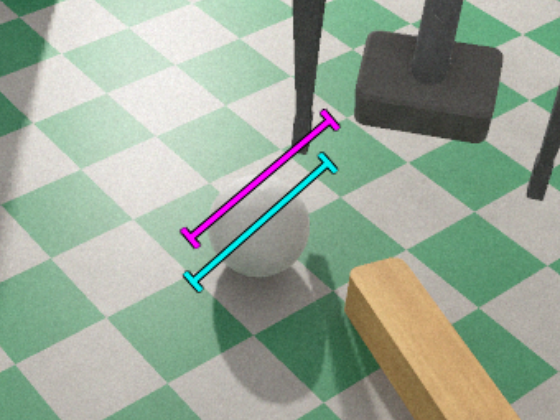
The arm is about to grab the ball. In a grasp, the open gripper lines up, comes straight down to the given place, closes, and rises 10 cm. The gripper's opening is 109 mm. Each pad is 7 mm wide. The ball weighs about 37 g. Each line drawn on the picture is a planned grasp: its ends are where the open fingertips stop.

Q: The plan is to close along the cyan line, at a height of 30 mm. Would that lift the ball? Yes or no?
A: Yes
